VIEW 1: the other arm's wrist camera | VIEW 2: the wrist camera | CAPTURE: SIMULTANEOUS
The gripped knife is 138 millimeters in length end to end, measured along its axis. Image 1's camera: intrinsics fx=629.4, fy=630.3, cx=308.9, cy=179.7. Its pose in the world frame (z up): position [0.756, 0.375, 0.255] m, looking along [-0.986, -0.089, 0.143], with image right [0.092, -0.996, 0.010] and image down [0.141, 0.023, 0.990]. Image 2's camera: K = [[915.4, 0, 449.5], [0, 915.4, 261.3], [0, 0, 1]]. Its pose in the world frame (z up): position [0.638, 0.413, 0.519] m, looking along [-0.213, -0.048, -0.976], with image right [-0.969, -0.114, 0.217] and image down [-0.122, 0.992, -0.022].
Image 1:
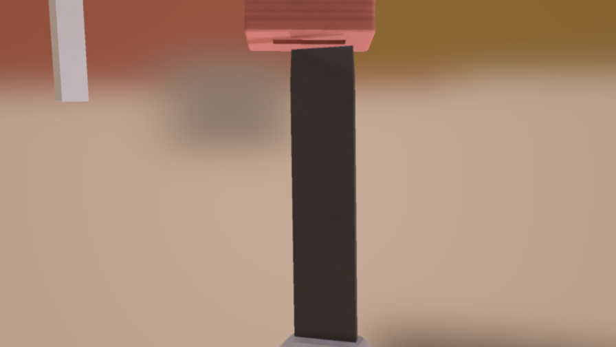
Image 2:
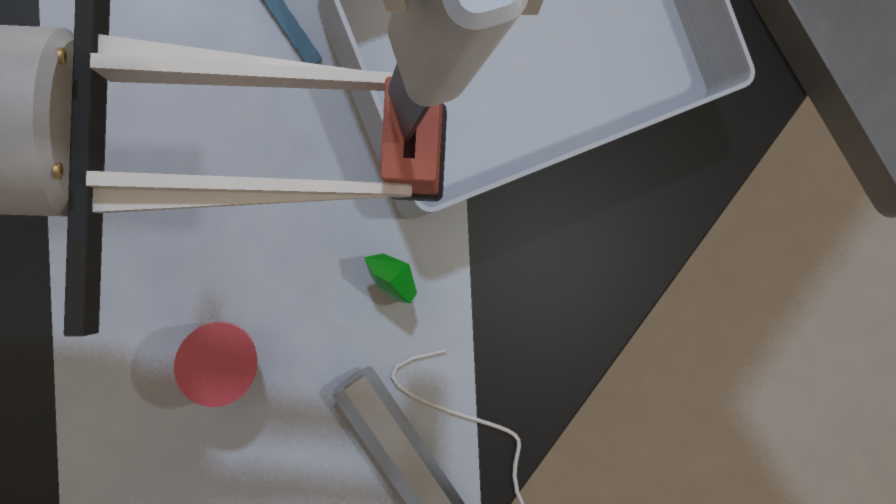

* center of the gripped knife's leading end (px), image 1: (321, 47)
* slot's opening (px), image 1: (309, 42)
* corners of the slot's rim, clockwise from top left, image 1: (272, 39), (346, 39), (344, 44), (273, 44)
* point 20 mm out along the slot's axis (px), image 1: (309, 120)
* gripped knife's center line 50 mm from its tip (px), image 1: (324, 249)
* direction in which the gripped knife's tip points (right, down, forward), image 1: [-0.01, -1.00, -0.07]
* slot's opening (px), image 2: (410, 128)
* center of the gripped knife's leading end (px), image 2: (397, 116)
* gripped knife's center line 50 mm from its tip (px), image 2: (415, 79)
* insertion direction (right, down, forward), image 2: [0.01, 0.02, 1.00]
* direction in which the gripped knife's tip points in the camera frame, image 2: [-0.14, 0.03, 0.99]
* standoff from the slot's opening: 2.6 mm
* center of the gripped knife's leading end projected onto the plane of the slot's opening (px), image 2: (398, 118)
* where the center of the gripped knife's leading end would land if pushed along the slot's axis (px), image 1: (321, 37)
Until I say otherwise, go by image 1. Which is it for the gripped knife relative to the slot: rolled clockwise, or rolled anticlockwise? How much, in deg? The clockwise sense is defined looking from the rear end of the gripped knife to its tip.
anticlockwise, 21 degrees
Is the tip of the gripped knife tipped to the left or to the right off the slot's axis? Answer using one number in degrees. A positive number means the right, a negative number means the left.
-1
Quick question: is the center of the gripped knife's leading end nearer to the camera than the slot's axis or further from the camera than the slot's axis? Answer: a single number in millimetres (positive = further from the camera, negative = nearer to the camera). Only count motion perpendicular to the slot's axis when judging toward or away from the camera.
-3.8
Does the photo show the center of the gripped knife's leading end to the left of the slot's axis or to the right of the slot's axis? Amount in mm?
right, 3.1 mm
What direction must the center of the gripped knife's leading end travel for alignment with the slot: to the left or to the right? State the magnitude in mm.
left, 3.1 mm
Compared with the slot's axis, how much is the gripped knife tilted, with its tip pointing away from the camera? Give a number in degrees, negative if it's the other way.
-9
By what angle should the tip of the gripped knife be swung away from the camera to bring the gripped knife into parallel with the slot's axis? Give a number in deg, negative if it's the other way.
9
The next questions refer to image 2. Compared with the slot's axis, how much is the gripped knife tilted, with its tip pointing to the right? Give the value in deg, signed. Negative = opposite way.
-9
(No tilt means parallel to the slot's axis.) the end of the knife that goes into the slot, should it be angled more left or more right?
right
